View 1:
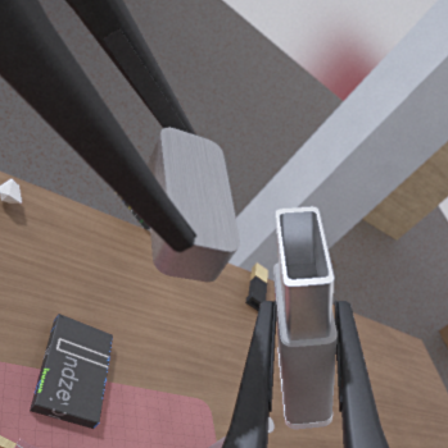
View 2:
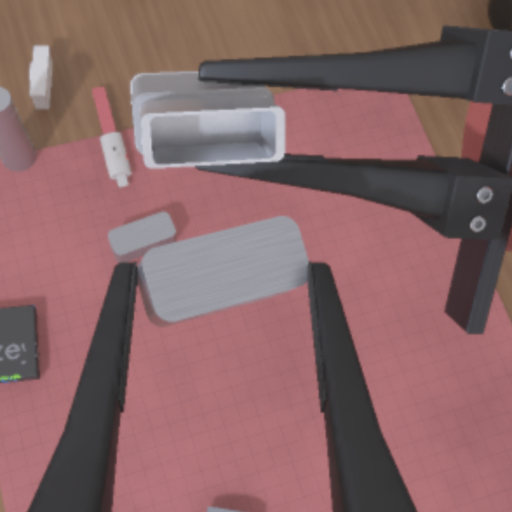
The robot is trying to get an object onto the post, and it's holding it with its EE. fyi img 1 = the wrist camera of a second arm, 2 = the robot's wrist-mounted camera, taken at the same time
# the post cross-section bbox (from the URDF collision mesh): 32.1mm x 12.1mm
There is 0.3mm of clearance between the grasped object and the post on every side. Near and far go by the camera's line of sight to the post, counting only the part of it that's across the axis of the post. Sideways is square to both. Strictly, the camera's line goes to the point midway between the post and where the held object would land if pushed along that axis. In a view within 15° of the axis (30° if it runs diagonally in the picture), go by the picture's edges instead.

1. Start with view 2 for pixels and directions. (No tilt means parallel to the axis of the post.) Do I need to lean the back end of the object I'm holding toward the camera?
No.
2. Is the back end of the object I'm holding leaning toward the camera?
Yes.
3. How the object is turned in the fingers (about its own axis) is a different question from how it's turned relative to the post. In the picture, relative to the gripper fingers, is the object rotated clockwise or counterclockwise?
It's rotated counterclockwise.
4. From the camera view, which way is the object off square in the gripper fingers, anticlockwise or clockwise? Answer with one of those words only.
anticlockwise
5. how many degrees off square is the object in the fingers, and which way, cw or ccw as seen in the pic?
17° ccw
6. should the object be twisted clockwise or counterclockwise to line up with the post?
clockwise
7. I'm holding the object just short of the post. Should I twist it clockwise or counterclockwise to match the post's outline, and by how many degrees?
Clockwise, 9 degrees.
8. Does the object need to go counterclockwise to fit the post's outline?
No
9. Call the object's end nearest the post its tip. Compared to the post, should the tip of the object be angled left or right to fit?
Right.
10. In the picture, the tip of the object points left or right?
left
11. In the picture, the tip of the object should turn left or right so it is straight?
right
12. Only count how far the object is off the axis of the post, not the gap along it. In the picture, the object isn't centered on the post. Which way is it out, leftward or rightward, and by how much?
Leftward, 11.6 mm
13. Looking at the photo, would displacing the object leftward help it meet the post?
No
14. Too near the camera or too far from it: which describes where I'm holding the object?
Too far from it.
